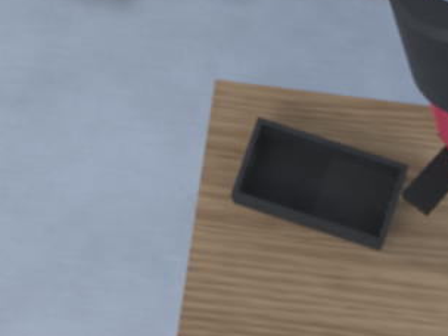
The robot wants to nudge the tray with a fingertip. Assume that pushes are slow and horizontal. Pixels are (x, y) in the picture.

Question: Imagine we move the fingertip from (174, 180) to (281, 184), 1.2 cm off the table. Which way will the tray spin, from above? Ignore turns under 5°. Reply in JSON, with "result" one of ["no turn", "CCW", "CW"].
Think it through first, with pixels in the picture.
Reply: In the picture, it goes mostly right.
The center of mass is at (319, 186).
The push's line passes through the center of mass.
Pushing right, through the center of mass, slides it with almost no turn.
Answer: {"result": "no turn"}
